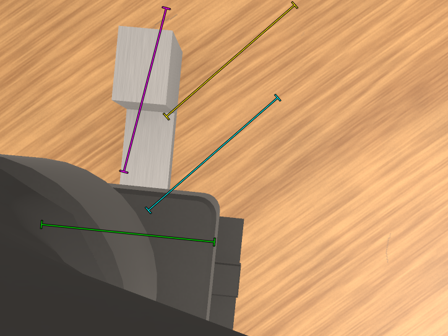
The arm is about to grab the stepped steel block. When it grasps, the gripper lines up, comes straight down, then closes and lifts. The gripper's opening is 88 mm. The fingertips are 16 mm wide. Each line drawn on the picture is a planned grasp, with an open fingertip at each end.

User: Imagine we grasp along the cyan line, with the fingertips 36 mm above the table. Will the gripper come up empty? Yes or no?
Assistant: Yes
